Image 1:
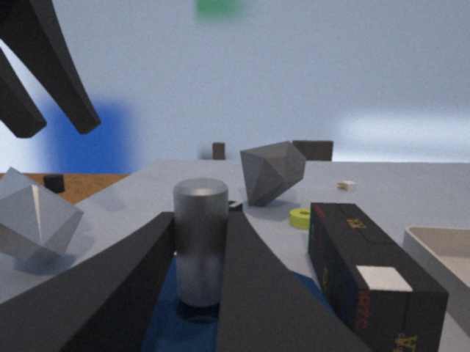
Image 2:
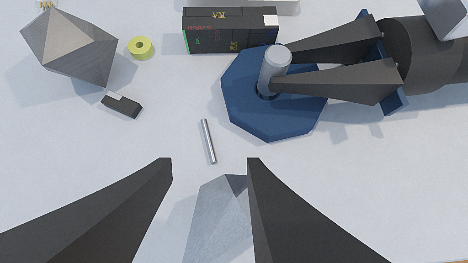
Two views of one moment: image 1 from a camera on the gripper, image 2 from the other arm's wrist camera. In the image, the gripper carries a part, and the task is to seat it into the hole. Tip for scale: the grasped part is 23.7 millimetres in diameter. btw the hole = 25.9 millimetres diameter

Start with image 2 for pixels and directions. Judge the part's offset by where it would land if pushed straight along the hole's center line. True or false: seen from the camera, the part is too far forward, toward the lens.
True
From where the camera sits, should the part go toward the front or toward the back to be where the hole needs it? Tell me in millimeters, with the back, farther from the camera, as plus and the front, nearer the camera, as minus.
+1 mm
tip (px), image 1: (203, 293)
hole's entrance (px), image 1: (204, 301)
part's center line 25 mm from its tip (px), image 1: (202, 244)
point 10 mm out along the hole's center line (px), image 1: (204, 282)
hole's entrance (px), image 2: (267, 88)
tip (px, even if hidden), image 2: (267, 87)
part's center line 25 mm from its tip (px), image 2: (272, 73)
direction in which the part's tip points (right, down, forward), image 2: [-0.03, 0.35, 0.94]
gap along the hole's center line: 4 mm
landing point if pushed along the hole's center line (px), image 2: (267, 89)
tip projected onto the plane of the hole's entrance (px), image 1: (203, 300)
